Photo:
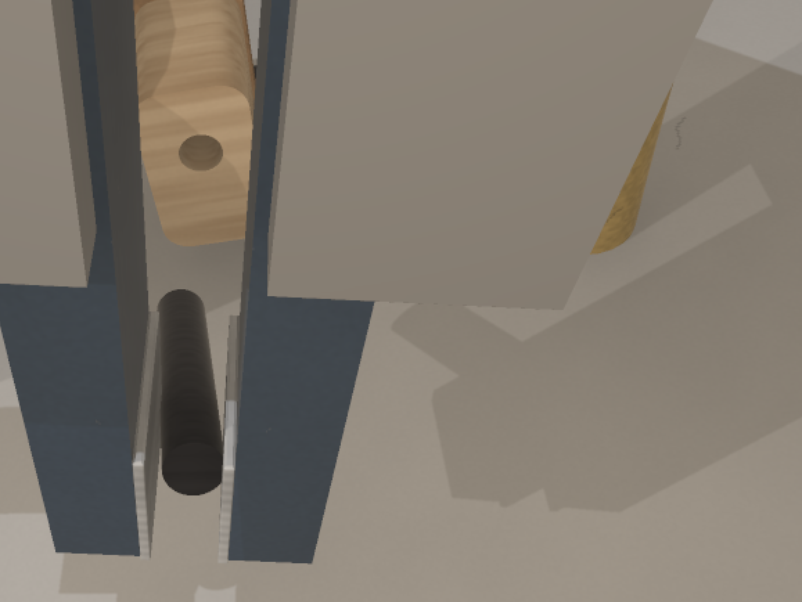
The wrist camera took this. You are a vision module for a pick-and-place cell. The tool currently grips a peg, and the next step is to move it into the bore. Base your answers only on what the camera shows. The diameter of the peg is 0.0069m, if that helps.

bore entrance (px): (200, 153)
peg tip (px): (180, 311)
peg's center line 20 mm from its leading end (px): (186, 379)
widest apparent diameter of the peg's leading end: 48 px
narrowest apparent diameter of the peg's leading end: 44 px
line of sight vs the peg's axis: 25°
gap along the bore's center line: 33.3 mm
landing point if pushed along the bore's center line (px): (177, 156)
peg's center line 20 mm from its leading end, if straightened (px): (183, 427)
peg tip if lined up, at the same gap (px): (208, 308)

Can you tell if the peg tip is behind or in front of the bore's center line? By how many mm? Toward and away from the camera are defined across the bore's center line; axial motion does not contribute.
0.5 mm behind

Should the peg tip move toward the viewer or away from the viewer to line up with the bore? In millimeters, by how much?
0.5 mm toward

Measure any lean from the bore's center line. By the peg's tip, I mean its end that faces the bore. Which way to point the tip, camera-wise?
Toward the camera.

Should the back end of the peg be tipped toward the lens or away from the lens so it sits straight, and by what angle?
Away from the lens, 23°

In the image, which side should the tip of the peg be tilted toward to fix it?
Right

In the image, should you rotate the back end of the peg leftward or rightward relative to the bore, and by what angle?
Leftward, 2°
